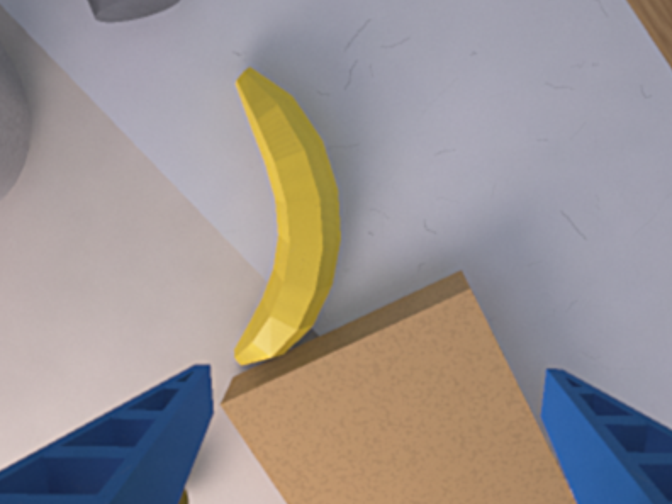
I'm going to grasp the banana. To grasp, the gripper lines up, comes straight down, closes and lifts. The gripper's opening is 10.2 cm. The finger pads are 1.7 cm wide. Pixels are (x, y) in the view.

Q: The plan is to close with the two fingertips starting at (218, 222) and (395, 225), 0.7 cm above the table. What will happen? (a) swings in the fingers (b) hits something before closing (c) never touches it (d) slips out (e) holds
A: e
